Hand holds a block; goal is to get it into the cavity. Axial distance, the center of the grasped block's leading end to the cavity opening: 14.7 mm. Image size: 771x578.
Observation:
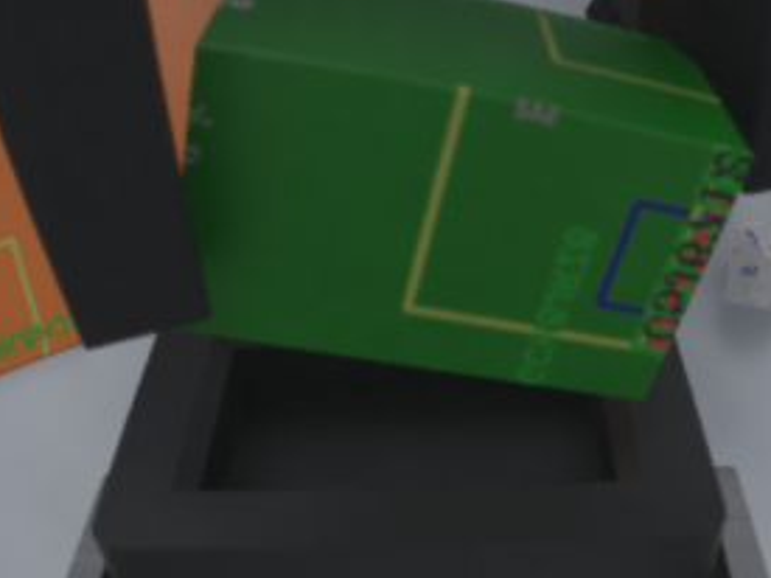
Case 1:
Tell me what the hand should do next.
Swing the block's back end 14° to the left, pivoting on its leading end. Move the block 1.2 mm to the left and 3.2 mm further from the camera. Then push it straight in.
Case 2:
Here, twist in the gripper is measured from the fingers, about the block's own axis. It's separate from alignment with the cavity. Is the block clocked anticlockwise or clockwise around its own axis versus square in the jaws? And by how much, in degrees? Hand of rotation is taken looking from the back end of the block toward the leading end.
clockwise, 18°
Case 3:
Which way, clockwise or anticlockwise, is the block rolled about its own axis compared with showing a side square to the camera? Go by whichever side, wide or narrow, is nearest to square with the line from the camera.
anticlockwise
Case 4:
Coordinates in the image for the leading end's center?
(413, 290)
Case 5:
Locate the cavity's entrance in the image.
(407, 394)
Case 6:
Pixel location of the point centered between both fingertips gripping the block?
(455, 182)
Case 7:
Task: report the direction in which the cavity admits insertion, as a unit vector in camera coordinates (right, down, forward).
[0.00, 0.78, 0.63]
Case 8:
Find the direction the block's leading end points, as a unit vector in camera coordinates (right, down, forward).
[-0.25, 0.75, 0.61]
